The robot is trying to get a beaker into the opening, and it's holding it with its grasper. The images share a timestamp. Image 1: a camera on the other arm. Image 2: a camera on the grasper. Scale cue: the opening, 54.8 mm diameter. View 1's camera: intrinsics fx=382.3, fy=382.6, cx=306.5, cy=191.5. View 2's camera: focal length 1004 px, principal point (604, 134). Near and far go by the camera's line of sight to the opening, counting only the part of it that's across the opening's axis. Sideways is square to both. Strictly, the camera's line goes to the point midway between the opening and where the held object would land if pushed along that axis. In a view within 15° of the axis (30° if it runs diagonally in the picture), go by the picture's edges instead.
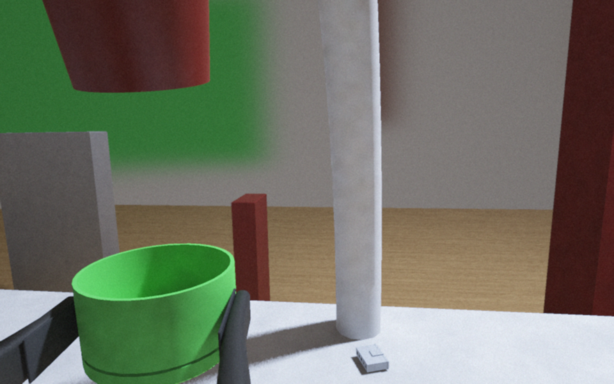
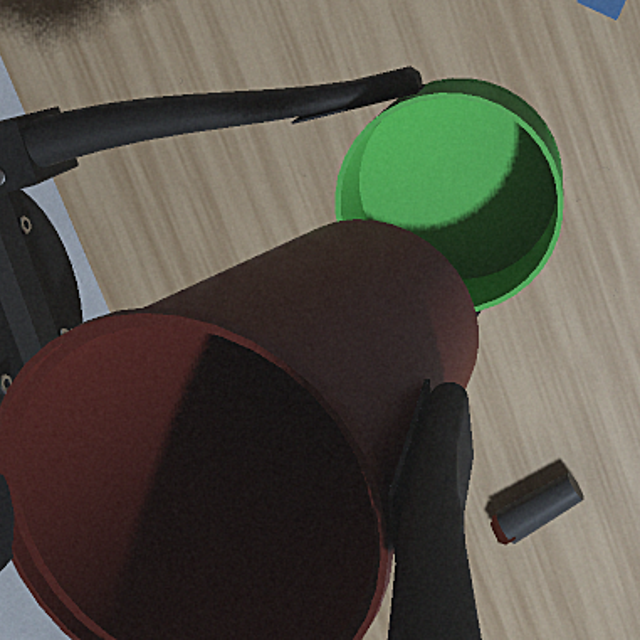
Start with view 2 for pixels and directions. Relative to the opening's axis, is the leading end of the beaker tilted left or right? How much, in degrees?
Right, 10.3°
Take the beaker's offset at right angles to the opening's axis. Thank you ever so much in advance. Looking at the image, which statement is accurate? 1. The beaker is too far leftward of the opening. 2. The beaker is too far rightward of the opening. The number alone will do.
1
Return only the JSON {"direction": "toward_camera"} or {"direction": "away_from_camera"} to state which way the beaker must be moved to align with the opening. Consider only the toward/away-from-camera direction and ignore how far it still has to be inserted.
{"direction": "toward_camera"}
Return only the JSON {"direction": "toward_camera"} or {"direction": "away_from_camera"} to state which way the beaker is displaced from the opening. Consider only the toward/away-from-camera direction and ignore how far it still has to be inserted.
{"direction": "away_from_camera"}
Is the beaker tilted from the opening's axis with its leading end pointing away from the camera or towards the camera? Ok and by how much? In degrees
Towards, 8.2°
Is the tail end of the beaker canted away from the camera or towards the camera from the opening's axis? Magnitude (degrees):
Away, 8.2°
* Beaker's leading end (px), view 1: (145, 82)
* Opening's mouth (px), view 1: (158, 266)
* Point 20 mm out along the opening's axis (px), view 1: (154, 216)
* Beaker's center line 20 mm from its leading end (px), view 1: (133, 16)
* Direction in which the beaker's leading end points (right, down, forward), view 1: [0.01, 0.92, 0.40]
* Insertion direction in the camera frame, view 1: [0.02, 0.98, 0.18]
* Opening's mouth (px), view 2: (449, 205)
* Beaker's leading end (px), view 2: (371, 326)
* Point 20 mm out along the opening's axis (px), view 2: (440, 226)
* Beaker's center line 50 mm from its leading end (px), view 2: (228, 470)
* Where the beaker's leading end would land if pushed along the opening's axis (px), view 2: (419, 229)
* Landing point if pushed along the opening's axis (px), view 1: (162, 275)
